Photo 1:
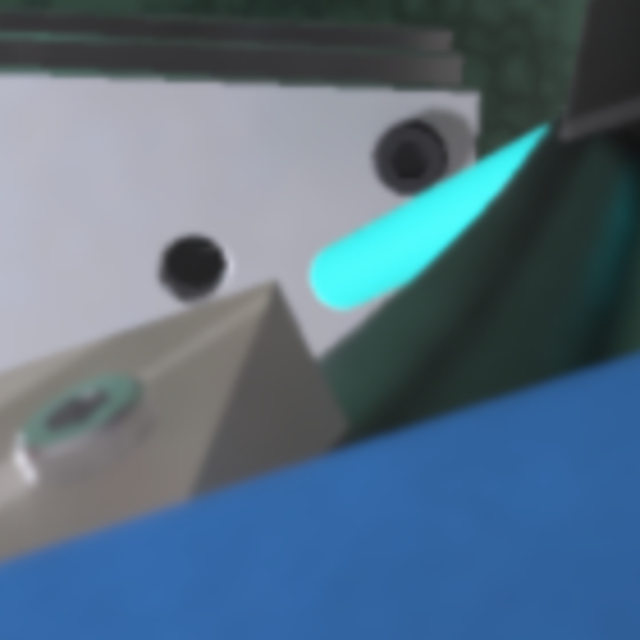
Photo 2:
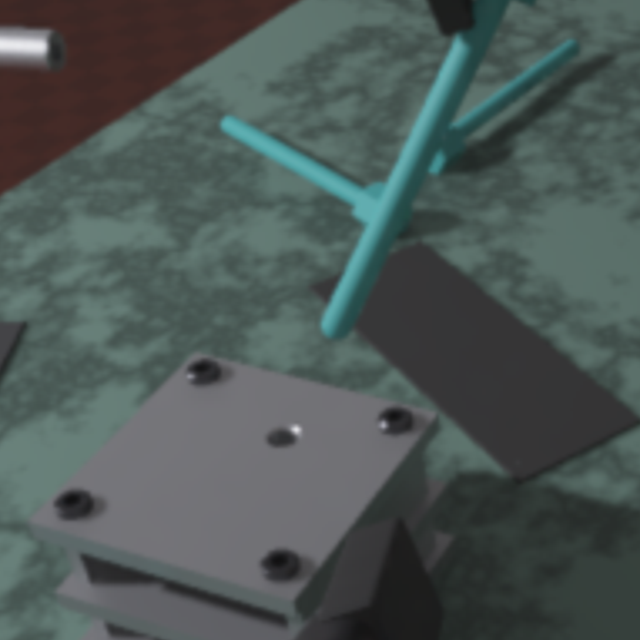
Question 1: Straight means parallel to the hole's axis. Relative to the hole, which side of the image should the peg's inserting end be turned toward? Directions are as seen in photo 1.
Right
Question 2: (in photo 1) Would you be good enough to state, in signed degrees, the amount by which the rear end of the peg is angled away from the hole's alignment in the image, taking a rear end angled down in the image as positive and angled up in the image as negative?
-24°
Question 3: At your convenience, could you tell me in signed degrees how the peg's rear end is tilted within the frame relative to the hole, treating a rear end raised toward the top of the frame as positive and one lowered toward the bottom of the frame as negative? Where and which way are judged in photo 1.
+24°
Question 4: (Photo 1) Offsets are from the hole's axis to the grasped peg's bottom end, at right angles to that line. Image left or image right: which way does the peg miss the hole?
Image right
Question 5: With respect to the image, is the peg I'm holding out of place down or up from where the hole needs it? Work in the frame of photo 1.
up
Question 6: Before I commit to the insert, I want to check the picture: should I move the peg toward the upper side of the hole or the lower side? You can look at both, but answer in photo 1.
Move it toward the lower side in the picture.
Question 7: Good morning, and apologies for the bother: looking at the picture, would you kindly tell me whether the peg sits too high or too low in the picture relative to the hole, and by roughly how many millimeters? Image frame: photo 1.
Too high, by 4.0 mm
